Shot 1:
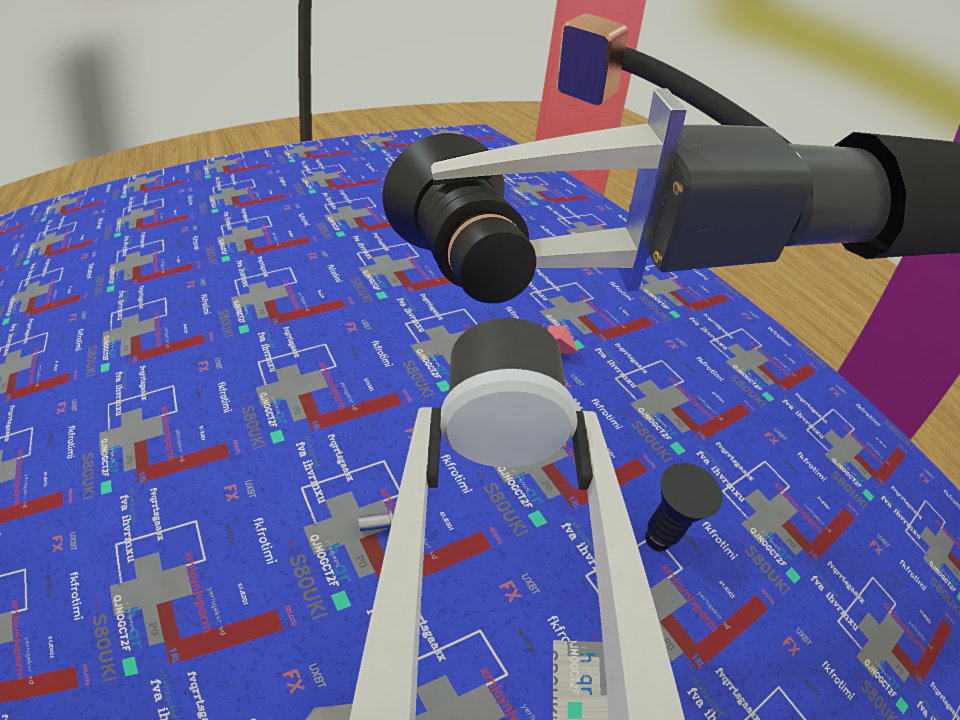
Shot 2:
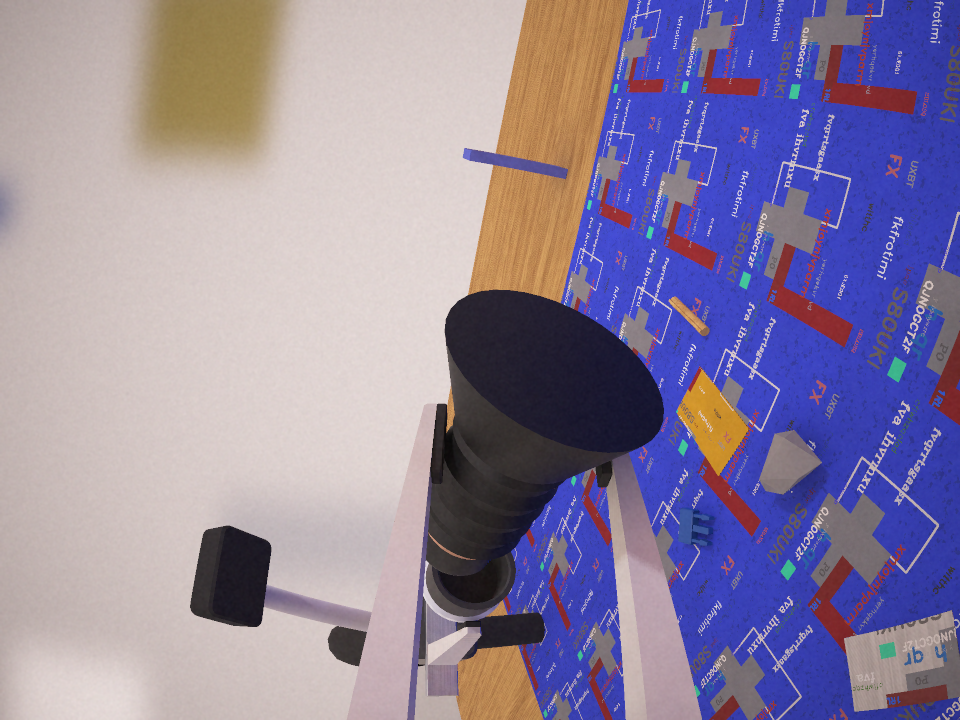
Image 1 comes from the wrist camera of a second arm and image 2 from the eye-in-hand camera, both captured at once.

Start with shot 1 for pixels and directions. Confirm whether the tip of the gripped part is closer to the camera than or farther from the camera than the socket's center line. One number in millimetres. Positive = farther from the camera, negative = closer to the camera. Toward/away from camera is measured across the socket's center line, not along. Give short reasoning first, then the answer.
Shot 1: tip at (499, 269), socket at (505, 360)
Shot 2: tip at (453, 542), socket at (474, 568)
Let g be the gap along the axis, d the offset away from shot 1's camera, and s the offset to the right in shot 1
s ≈ -0.7 mm
In shot 1 it looks 25.8 mm out along the axis: 0.7 g - 0.71 d = 25.8
In shot 2 it looks 1.7 mm out along the axis: 0.31 g + 0.56 d - 0.77 s = 1.7
Solving: g = 25.0 mm, d = -11.7 mm
Answer: -11.7
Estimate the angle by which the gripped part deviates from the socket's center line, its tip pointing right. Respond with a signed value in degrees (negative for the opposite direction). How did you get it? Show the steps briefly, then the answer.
Tip at (499, 269)
50 mm back along its center line: (457, 211)
If it were straight, that would be at (495, 190)
The difference has a component of 39.0 px left
At about 2.77 px/mm, that's 39.0 / 2.77 = 14.1 mm
Its rear end leans asin(14.1 / 50) = 16° that way, so its tip points right
Answer: 16
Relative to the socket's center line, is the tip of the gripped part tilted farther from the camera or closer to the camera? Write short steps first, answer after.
Tip at (499, 269)
50 mm back along its center line: (457, 211)
If it were straight, that would be at (495, 190)
The difference has a component of 15.1 px farther from the camera
At about 2.42 px/mm, that's 15.1 / 2.42 = 6.2 mm
Its rear end leans asin(6.2 / 50) = 7° that way, so its tip points closer to the camera
Answer: closer
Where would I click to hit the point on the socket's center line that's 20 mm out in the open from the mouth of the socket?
(503, 311)
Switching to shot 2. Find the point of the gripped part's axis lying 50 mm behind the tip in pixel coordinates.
(520, 429)
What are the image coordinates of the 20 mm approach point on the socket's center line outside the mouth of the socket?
(487, 553)
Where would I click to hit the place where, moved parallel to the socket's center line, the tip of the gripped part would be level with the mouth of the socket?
(441, 562)
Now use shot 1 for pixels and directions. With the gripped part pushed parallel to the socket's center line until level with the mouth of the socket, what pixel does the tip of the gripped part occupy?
(501, 326)
